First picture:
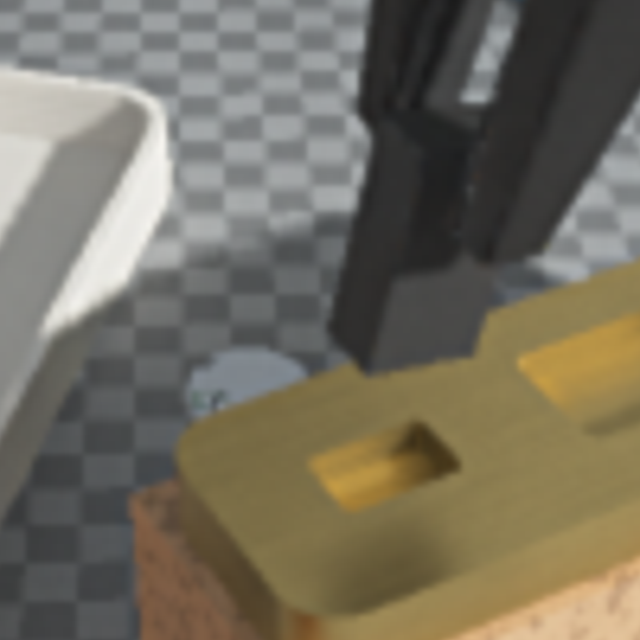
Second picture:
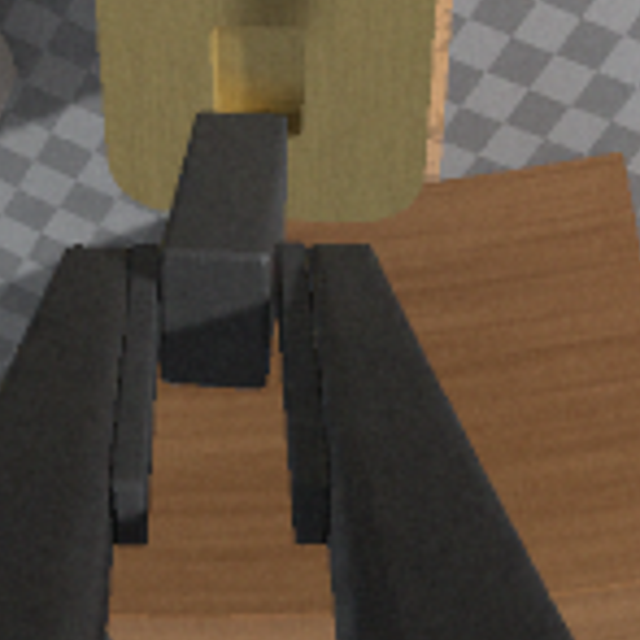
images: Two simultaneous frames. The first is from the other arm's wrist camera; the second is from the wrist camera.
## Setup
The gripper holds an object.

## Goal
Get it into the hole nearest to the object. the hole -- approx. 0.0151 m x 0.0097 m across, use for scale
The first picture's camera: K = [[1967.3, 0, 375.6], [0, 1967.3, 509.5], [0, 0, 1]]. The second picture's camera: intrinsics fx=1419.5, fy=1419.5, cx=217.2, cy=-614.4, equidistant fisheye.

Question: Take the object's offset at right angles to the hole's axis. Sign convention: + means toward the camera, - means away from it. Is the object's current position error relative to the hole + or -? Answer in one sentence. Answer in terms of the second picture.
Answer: The error is +.
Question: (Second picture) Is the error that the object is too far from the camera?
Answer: No
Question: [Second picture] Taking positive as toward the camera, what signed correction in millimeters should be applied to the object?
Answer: -1 mm
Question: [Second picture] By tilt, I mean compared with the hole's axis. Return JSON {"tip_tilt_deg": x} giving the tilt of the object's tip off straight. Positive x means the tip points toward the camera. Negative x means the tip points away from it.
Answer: {"tip_tilt_deg": -11}
